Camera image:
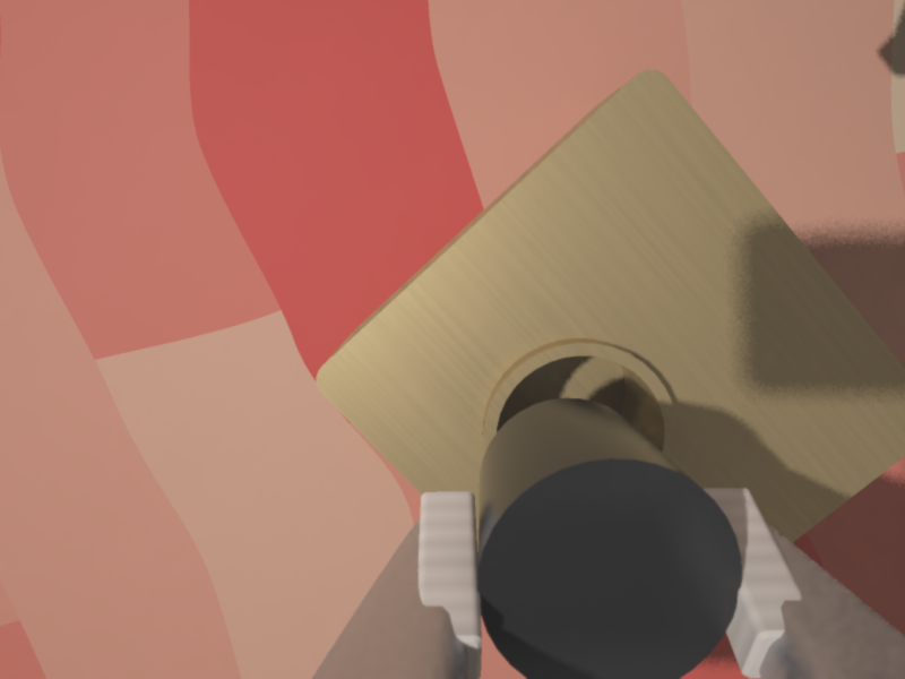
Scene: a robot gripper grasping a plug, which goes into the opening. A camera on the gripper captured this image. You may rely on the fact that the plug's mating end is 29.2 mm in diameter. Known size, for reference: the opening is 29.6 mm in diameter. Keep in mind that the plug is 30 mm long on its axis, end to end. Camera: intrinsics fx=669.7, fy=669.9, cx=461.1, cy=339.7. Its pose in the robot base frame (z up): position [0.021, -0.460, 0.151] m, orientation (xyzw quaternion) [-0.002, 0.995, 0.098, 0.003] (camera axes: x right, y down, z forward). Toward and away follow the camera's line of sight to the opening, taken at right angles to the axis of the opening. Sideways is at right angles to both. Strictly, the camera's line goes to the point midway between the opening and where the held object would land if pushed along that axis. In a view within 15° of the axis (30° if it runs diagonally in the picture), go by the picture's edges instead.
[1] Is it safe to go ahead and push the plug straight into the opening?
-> No. Shift the plug 5.1 mm to the right and 1.2 mm nearer to the camera. Then push it straight in.

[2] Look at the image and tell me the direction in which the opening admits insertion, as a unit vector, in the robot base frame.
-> [0.00, 0.00, -1.00]

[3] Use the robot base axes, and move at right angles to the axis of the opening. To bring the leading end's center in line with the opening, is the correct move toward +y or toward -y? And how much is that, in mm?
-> 3.1 mm -y

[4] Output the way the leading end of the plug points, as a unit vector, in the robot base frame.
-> [0.03, 0.00, -1.00]
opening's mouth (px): (580, 437)
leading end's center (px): (565, 481)
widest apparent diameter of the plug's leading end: 173 px
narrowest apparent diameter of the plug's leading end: 161 px
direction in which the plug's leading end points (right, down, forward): [-0.02, -0.20, 0.98]
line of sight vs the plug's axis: 25°
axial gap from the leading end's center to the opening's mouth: 11.7 mm
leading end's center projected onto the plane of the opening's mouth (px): (555, 454)
